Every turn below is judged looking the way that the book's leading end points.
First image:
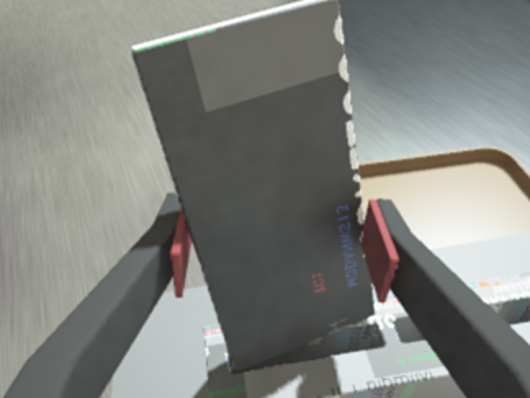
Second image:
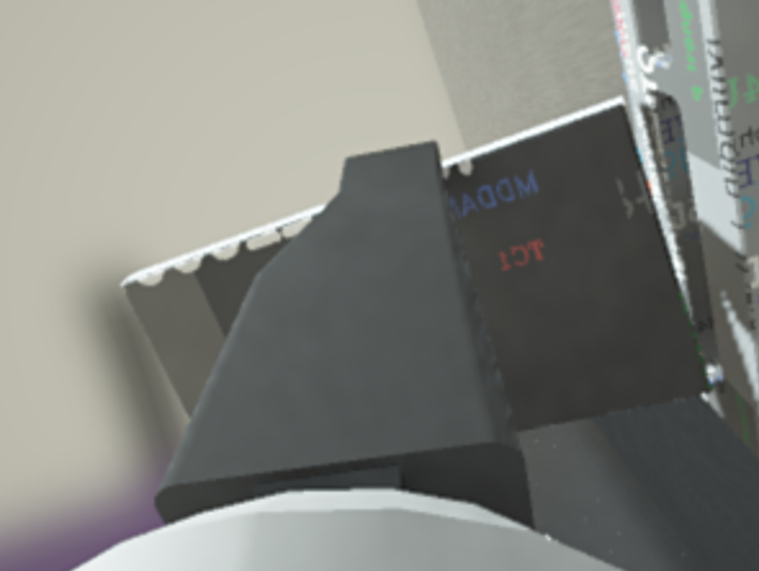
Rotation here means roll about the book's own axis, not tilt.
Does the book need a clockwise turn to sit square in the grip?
yes

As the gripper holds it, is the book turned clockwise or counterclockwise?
counterclockwise
